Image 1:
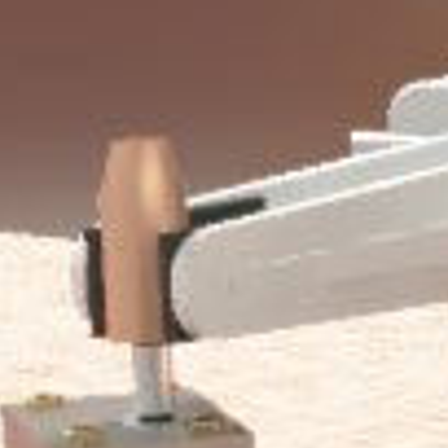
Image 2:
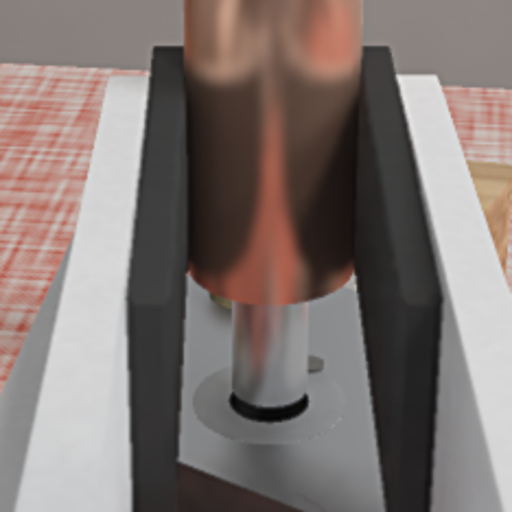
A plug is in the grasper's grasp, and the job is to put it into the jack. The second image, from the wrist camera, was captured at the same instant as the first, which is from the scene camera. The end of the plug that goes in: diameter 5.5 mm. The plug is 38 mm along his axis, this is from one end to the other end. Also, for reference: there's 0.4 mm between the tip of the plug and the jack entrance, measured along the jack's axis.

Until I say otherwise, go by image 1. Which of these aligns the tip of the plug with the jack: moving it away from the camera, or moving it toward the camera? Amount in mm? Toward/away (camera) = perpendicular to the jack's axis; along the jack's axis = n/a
away, 0.1 mm
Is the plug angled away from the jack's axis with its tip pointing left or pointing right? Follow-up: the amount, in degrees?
0.0 degrees
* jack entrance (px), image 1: (156, 419)
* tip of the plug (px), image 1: (155, 417)
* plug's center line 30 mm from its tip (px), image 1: (143, 199)
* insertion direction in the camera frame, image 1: [0.05, 0.97, 0.23]
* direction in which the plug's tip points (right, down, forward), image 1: [0.05, 0.97, 0.23]
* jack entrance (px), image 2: (269, 401)
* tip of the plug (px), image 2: (269, 395)
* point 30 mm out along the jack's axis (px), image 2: (272, 16)
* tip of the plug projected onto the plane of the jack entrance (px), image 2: (269, 399)
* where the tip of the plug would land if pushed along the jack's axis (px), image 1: (155, 419)
